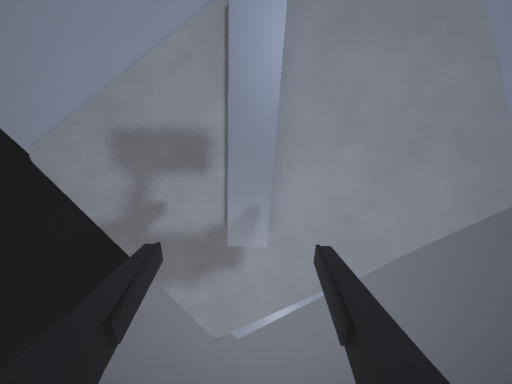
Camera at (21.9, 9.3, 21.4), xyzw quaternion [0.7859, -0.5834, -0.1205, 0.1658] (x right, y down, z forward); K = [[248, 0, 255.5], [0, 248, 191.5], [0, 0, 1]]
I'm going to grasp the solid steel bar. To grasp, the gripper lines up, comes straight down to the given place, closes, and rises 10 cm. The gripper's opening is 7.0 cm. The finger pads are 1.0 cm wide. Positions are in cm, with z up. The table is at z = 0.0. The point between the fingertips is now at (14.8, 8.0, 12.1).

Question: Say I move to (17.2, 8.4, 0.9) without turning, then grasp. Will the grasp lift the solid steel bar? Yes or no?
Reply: Yes
